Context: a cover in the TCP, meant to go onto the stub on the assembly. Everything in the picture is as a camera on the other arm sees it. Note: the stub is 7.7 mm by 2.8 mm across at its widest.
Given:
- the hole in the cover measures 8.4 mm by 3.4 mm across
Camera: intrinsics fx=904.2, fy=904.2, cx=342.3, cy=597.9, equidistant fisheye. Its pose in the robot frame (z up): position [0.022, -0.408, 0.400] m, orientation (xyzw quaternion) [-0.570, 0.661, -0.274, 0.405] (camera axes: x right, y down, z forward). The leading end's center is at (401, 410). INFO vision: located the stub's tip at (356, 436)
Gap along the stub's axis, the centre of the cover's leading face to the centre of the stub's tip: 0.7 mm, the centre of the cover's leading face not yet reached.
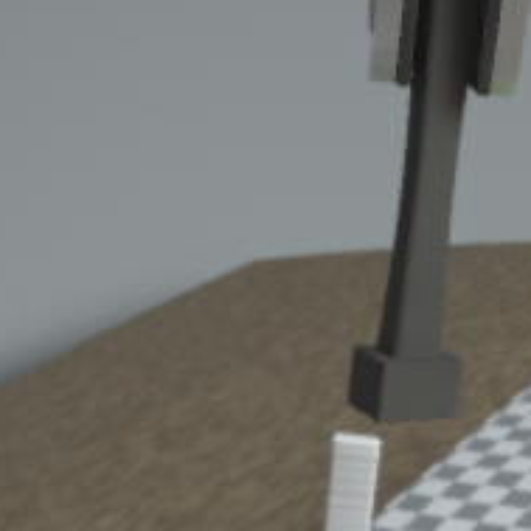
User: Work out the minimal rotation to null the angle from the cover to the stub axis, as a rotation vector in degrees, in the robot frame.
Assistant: [0, -2, -1]
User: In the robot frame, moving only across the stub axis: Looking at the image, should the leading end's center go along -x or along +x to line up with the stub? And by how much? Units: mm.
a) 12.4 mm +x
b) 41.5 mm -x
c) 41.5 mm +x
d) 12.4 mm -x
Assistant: d
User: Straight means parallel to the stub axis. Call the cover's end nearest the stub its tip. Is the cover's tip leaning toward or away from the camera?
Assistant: It's leaning toward the camera.
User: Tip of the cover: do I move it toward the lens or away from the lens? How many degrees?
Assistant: Away from the lens, 2°
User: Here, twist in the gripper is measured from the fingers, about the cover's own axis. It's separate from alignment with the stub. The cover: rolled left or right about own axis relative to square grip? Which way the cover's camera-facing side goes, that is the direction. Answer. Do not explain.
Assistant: Right
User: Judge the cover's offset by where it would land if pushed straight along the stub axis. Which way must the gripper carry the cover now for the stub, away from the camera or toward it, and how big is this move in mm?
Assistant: Toward the camera, 13.1 mm.
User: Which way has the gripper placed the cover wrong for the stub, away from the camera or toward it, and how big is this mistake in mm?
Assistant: Away from the camera, 13.1 mm.
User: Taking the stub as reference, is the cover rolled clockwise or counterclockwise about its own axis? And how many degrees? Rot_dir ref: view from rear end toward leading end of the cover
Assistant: 31° counterclockwise
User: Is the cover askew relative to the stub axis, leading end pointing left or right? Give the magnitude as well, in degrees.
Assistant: 0°
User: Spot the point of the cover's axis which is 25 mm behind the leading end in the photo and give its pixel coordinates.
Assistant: (418, 267)
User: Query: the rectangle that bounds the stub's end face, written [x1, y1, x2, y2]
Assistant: [335, 432, 377, 441]
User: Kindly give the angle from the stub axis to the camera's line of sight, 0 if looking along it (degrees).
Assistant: 68
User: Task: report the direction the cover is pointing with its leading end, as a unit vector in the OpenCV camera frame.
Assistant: [-0.09, 0.86, 0.50]
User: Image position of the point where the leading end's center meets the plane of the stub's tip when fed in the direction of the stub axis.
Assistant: (401, 414)
